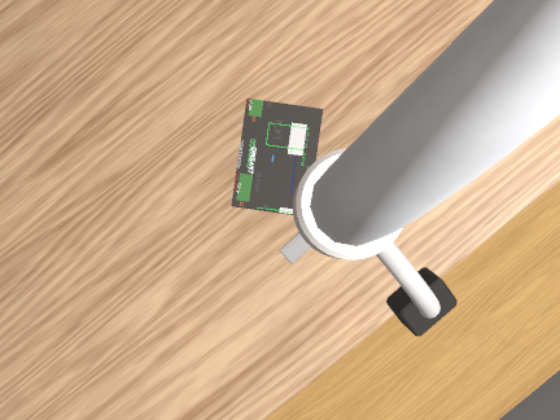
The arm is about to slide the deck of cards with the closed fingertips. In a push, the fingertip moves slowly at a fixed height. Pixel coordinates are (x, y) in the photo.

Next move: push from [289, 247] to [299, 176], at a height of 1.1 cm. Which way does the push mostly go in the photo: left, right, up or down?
up

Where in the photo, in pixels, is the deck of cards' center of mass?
[277, 158]

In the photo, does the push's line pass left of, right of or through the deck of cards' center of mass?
Right of it

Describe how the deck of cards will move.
It slides, and turns counterclockwise by about 25° (seen from above).
